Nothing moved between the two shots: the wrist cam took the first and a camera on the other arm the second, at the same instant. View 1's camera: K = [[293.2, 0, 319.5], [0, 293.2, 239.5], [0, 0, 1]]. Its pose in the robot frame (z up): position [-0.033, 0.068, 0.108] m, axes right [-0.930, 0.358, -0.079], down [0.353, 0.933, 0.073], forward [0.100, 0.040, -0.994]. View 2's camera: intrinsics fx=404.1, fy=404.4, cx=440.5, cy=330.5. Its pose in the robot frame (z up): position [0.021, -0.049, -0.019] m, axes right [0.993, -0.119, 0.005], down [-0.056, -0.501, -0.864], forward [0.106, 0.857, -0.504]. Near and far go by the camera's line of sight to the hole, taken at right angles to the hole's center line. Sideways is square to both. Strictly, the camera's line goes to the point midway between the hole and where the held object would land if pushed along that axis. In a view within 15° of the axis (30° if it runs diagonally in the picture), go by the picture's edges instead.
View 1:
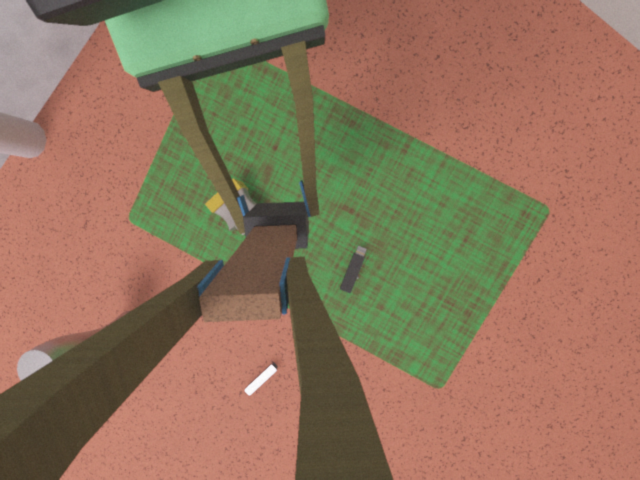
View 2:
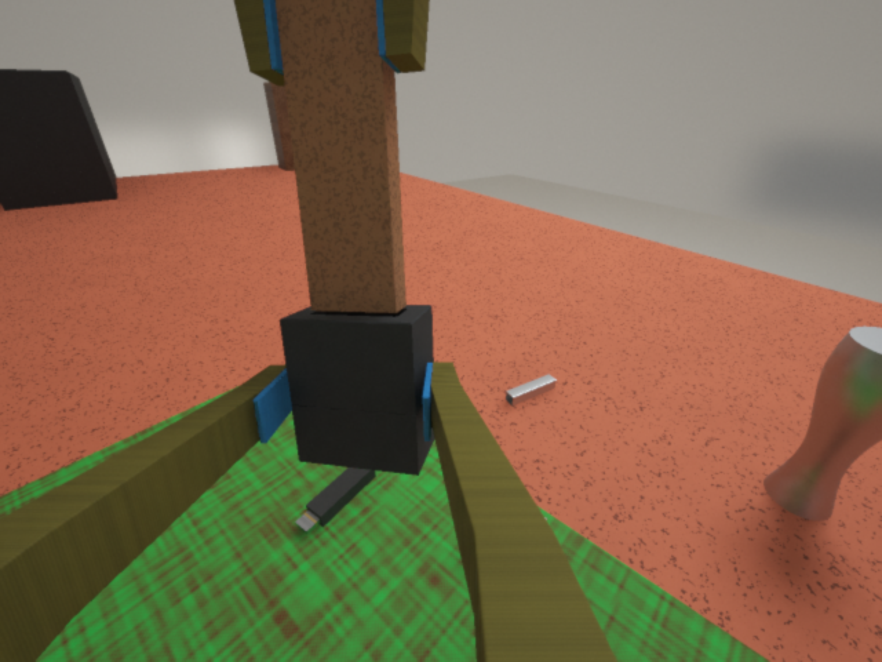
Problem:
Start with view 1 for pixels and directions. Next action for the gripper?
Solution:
It's lined up and straight, so guide it straight in.

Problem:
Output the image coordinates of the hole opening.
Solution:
(275, 233)

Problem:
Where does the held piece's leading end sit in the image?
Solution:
(275, 233)

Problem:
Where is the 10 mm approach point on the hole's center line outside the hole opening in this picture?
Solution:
(273, 237)

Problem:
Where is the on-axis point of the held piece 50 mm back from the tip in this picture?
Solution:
(261, 263)

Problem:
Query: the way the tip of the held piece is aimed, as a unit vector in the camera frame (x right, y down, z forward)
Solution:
[-0.01, -0.30, 0.95]

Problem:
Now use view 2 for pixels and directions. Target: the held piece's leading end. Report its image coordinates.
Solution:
(359, 307)

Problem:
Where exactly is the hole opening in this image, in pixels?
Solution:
(359, 311)

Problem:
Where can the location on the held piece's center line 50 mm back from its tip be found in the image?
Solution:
(344, 124)

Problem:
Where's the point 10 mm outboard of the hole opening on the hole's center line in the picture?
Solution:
(356, 278)

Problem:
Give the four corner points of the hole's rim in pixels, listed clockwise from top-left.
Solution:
(309, 314), (326, 306), (408, 308), (397, 317)

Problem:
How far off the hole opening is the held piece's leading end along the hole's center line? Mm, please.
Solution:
1 mm

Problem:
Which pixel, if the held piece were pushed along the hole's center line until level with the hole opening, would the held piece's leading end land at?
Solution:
(359, 311)

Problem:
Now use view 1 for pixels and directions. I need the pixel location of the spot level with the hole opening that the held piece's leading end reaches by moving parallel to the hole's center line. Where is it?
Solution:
(275, 233)
